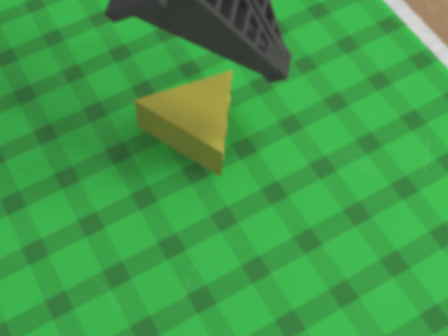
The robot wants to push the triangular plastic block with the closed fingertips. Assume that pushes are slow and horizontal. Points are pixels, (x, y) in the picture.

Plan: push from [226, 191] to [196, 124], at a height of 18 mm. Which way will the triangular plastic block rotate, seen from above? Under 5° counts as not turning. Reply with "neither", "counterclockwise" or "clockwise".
counterclockwise
